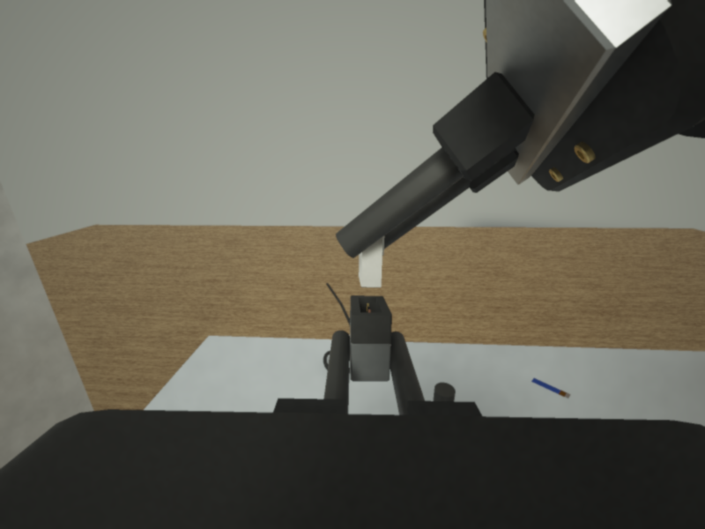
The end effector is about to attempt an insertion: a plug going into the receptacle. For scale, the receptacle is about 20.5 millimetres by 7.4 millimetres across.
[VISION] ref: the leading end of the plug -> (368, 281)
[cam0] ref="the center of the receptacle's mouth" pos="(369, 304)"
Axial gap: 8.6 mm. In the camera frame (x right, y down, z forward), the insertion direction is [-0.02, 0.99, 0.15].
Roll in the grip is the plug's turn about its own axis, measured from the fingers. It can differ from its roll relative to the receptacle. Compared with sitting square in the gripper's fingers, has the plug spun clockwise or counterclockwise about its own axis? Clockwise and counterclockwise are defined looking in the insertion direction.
counterclockwise
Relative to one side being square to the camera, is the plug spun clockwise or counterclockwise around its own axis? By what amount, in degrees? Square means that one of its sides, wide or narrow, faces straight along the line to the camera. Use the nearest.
5 deg counterclockwise
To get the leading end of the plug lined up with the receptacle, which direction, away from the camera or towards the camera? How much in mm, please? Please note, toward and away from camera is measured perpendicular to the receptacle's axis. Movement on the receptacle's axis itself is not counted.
0.1 mm away
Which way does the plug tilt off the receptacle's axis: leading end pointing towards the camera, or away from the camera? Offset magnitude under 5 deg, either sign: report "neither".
neither
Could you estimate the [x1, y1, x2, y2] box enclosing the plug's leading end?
[358, 276, 381, 287]
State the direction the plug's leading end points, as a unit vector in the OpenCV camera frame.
[-0.02, 0.99, 0.15]
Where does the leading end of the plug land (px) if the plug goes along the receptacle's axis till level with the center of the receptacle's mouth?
(368, 304)
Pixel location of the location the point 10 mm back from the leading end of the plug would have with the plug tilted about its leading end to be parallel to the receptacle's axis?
(369, 254)
